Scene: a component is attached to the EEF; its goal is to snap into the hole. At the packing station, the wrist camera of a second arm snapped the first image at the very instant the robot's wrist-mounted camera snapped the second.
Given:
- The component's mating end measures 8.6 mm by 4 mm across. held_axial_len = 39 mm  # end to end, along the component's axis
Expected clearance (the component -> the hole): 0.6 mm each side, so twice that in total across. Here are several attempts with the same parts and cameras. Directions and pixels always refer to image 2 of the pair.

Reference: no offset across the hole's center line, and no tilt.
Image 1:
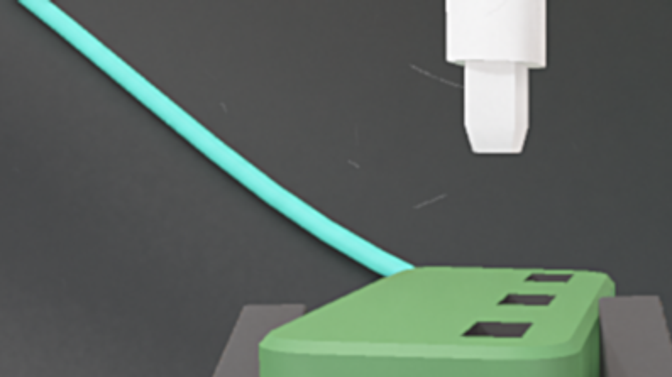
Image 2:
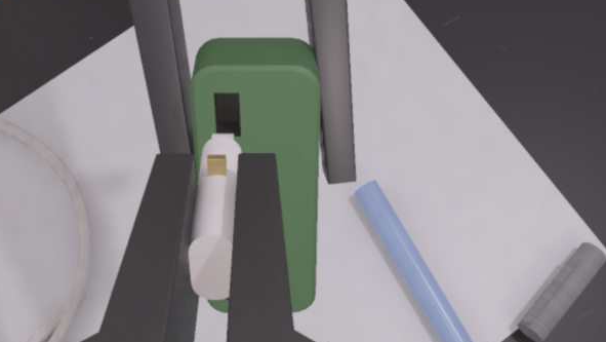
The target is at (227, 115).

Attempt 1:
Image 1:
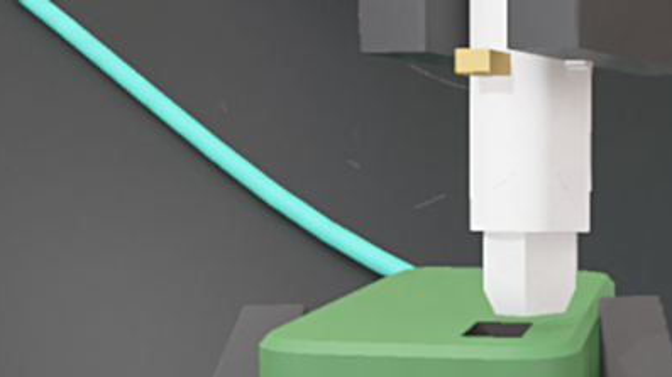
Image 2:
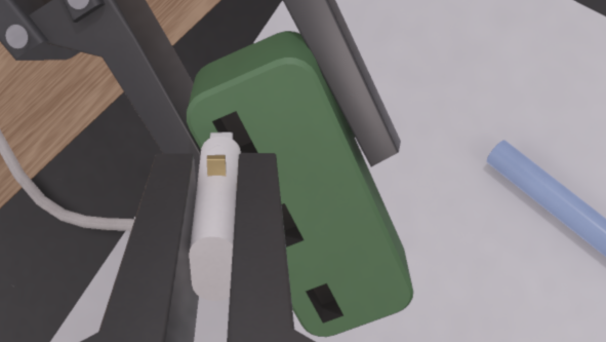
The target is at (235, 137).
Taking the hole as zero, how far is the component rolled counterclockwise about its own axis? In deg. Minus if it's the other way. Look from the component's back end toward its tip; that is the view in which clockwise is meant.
-25
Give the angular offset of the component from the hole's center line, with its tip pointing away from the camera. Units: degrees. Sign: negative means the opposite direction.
-2
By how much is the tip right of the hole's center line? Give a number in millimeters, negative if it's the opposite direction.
-2.1
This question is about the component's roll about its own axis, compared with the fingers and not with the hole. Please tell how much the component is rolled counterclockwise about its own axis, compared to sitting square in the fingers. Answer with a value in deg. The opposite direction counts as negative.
0
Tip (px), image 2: (222, 148)
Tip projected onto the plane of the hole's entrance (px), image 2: (223, 144)
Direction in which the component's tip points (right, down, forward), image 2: [-0.05, -0.61, 0.79]

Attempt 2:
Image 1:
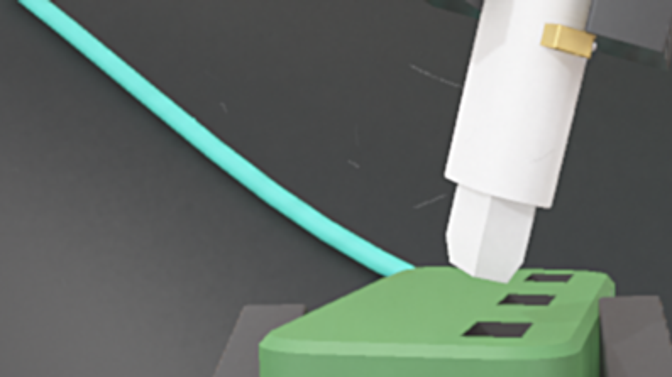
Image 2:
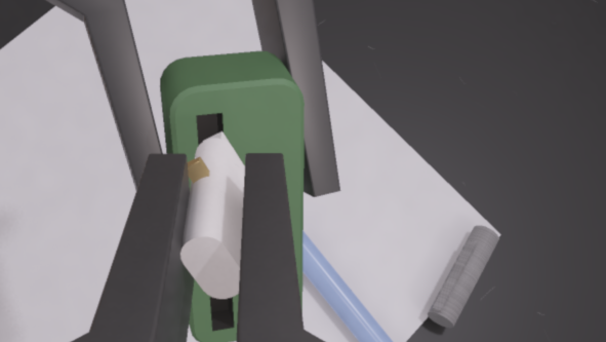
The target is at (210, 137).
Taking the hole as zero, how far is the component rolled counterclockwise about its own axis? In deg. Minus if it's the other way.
27
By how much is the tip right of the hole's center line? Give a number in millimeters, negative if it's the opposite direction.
1.6
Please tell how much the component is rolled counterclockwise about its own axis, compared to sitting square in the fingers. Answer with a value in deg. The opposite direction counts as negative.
27
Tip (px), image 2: (224, 149)
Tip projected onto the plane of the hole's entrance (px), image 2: (219, 138)
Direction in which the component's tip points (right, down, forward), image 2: [-0.04, -0.60, 0.80]

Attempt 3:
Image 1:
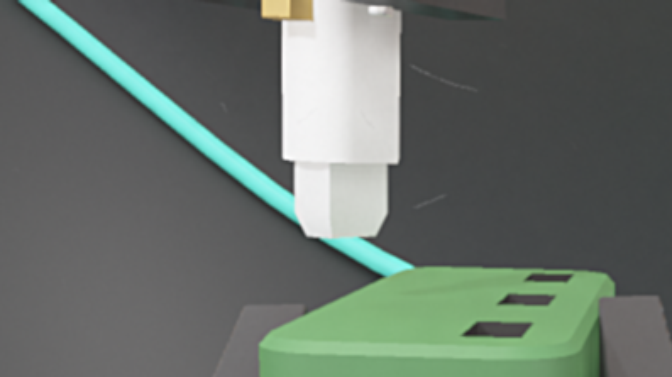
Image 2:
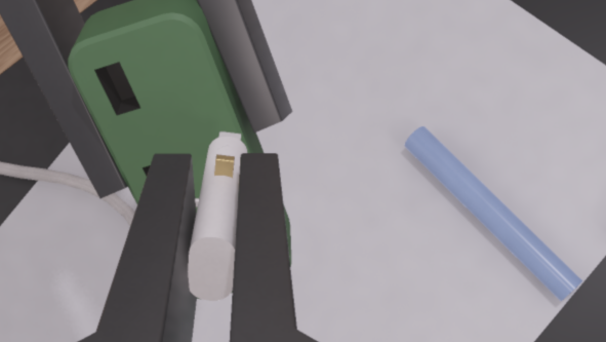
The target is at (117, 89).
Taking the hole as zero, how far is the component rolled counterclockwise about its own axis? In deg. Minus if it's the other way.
-25
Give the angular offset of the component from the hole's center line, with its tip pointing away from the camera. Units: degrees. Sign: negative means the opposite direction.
-1
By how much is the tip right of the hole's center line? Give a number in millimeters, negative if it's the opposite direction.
22.7
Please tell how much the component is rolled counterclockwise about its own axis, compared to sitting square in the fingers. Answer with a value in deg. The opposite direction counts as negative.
-7
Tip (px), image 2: (229, 147)
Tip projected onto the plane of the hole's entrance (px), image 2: (230, 132)
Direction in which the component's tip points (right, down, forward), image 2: [-0.01, -0.61, 0.79]
